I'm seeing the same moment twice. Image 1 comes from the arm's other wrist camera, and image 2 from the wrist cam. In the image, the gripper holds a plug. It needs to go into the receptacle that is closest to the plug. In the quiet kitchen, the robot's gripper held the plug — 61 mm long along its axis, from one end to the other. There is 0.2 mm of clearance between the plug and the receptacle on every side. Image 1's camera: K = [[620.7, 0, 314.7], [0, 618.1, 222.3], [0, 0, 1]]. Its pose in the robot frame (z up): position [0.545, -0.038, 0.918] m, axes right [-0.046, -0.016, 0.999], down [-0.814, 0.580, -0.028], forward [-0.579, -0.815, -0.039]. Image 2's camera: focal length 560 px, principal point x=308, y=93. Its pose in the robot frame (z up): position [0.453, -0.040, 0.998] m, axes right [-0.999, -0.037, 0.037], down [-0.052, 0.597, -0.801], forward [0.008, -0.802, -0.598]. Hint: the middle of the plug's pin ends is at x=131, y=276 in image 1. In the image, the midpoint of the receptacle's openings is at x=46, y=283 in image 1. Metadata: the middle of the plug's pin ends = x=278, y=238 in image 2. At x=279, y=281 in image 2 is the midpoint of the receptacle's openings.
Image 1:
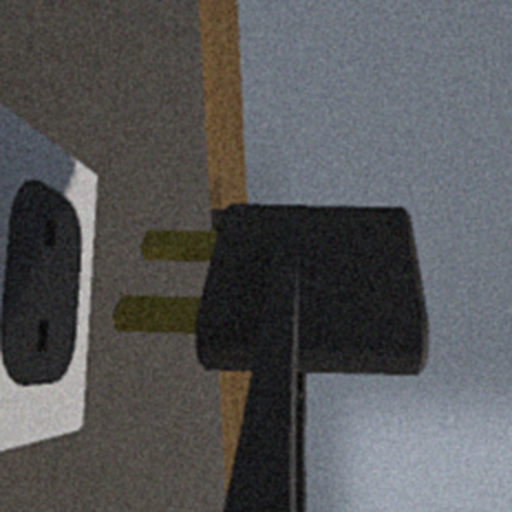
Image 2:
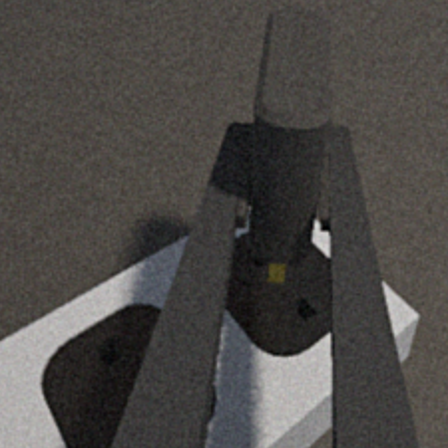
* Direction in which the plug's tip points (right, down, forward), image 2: [-0.09, 0.79, 0.60]
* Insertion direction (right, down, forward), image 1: [-1.00, 0.03, 0.04]
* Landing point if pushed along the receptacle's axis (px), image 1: x=48, y=278
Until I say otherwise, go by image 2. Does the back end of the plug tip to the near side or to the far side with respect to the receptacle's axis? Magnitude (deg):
1° to the near side
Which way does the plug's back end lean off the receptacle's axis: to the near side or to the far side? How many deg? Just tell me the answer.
1° to the near side
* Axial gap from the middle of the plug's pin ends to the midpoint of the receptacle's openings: 18.1 mm
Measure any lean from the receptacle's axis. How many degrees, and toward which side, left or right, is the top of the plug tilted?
3 degrees, right
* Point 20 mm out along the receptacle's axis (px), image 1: x=139, y=281
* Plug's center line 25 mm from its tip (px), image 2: x=285, y=174
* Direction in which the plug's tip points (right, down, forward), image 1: [-1.00, -0.02, 0.01]
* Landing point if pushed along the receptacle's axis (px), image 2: x=278, y=278
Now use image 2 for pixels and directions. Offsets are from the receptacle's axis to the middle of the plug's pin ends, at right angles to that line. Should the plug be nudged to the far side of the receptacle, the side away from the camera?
No
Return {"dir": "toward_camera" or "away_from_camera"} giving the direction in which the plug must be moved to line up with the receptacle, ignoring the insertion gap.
{"dir": "toward_camera"}
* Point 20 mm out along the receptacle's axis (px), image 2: x=279, y=237
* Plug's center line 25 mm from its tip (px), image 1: x=247, y=279
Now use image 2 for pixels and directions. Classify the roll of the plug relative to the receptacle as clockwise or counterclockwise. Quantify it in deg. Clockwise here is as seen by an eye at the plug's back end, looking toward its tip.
41° clockwise
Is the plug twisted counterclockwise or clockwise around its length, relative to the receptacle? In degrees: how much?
41° clockwise
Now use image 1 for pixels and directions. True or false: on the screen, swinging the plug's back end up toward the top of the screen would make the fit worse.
False
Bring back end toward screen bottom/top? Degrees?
Toward screen top, 3°
